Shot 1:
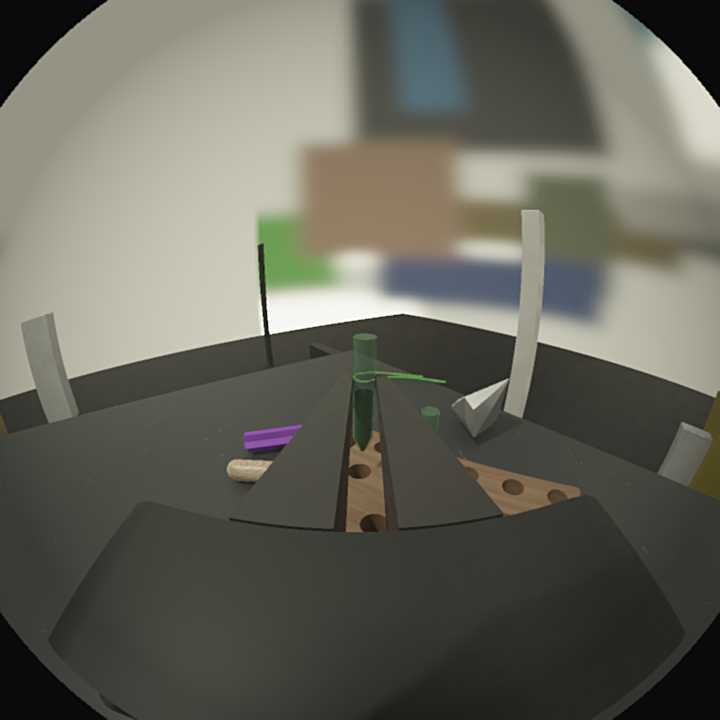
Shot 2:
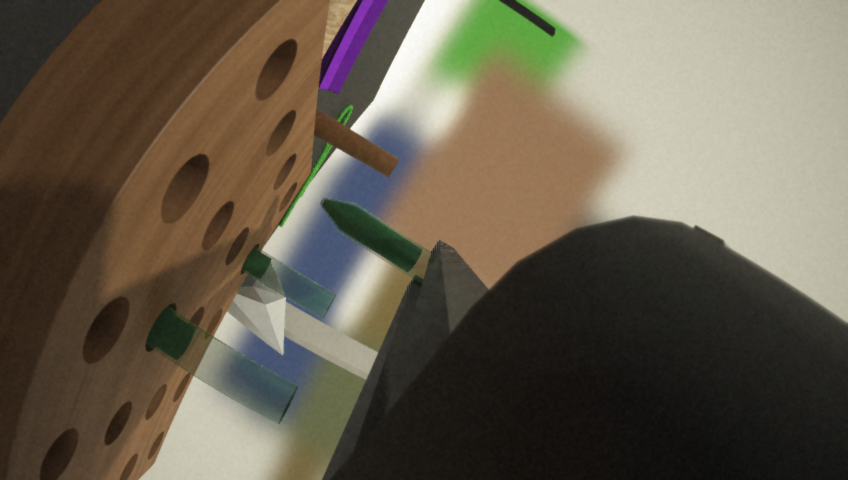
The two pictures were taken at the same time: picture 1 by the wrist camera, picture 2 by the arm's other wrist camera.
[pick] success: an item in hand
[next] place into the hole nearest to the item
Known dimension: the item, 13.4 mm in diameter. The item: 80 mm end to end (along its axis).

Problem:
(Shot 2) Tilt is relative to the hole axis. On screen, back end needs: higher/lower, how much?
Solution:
Higher, 2°
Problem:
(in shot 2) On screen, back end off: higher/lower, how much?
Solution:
Lower, 2°
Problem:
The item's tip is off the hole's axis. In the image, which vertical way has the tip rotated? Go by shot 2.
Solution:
Up
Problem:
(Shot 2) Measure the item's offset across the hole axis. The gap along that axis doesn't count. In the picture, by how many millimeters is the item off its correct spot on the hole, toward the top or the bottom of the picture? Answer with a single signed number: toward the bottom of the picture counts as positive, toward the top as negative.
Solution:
+2.5 mm
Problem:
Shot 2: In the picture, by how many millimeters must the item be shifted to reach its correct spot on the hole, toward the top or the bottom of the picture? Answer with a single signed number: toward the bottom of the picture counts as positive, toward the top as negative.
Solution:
-2.5 mm
